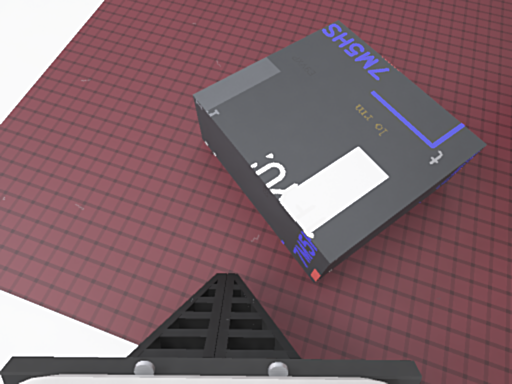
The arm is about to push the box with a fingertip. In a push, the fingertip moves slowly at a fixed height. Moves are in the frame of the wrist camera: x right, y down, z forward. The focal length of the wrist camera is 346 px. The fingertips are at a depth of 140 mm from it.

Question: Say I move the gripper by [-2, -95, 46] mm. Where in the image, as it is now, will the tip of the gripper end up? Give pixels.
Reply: [231, 85]

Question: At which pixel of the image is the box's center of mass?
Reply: [327, 141]

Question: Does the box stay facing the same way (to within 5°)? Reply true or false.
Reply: false

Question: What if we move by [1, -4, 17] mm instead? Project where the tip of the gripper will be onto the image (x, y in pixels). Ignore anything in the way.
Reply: [231, 264]

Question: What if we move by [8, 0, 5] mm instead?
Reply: [246, 281]
